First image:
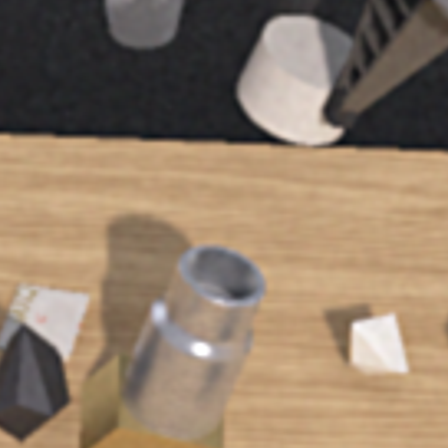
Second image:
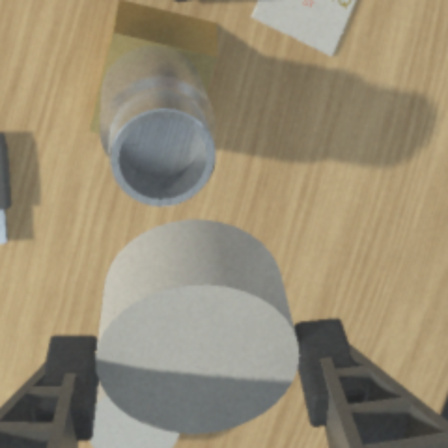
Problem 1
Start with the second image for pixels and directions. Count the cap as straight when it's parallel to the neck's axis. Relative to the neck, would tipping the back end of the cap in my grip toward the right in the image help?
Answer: Yes
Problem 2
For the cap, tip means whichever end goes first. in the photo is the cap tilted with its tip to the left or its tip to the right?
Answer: right
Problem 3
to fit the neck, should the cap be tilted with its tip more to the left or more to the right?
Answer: left
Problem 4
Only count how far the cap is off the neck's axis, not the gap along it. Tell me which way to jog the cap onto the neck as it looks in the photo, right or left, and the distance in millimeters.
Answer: Left, 1.5 millimeters
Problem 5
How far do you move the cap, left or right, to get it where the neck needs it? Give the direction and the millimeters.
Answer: 1.5 mm left
